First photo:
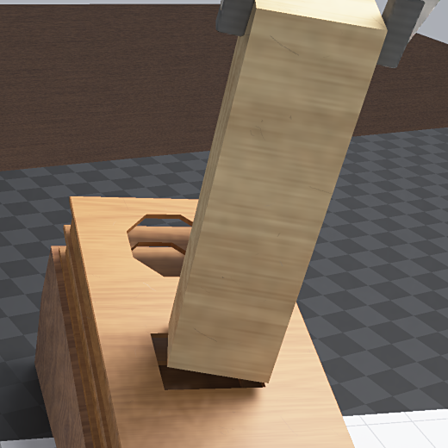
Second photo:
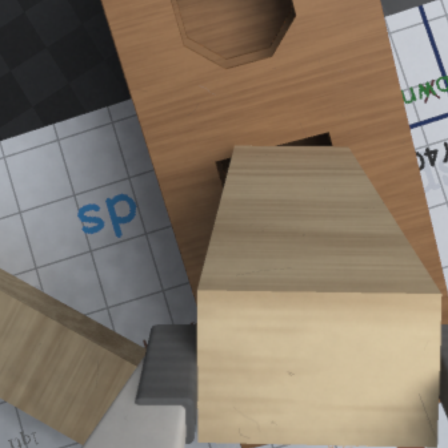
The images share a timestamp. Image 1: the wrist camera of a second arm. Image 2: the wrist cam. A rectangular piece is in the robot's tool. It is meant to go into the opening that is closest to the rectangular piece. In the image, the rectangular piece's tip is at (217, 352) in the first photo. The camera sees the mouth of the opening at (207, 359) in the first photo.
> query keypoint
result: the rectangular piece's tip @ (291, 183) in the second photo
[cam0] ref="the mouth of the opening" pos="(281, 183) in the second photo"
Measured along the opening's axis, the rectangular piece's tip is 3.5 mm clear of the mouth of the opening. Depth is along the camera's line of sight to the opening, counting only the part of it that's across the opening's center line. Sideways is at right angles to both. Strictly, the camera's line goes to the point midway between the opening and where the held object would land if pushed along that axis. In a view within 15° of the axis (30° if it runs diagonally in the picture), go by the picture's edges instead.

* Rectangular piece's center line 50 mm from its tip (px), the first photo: (250, 237)
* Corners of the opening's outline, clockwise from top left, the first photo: (150, 333), (246, 332), (266, 387), (164, 390)
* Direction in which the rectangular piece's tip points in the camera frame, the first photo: [-0.15, 0.81, 0.57]
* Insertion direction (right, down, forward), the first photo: [-0.18, 0.72, 0.67]
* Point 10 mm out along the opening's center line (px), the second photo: (283, 194)
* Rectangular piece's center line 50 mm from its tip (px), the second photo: (297, 225)
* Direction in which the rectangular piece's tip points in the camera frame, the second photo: [0.04, -0.09, 1.00]
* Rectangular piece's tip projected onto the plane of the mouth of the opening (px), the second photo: (290, 179)
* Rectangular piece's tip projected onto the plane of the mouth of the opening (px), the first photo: (214, 358)

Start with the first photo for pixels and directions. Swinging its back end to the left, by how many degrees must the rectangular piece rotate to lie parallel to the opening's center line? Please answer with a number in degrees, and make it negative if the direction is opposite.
-4

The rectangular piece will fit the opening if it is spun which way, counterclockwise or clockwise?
counterclockwise

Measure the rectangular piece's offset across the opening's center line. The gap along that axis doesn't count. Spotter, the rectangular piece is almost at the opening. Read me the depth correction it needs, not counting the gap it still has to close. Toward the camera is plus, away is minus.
+2.0 mm

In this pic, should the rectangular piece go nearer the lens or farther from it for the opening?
Nearer

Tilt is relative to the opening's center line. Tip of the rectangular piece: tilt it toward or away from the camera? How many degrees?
Away, 7°

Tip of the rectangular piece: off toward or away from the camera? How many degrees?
Toward, 7°

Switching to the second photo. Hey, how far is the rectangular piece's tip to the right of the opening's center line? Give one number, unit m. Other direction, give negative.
0.0029

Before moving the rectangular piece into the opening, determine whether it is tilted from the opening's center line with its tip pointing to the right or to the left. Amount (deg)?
Right, 1°
